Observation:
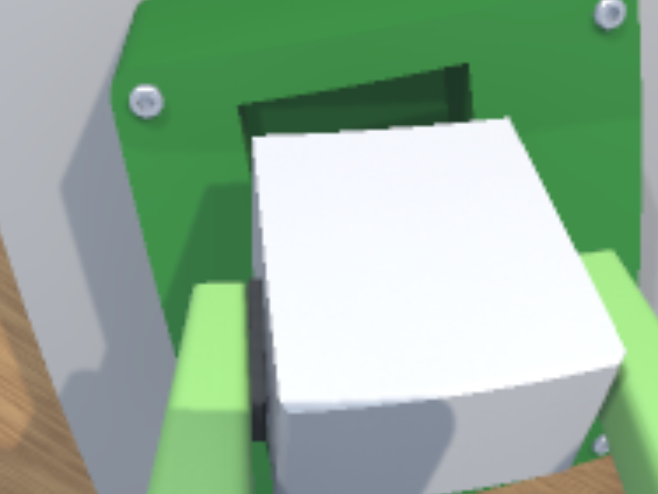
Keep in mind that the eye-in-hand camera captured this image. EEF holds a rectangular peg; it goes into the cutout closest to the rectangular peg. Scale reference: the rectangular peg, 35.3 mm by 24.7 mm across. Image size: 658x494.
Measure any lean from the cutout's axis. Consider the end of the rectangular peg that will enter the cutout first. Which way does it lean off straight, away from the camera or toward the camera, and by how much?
Toward the camera, 12.3°
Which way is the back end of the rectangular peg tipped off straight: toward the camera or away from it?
The back end is tipped away from the camera.
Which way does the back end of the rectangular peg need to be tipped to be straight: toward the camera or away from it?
The back end needs to be tipped toward the camera.
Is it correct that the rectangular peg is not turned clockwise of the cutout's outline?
No
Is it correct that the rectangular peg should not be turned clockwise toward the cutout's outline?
Yes
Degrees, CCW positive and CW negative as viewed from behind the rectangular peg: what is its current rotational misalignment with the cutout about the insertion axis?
-8.6°
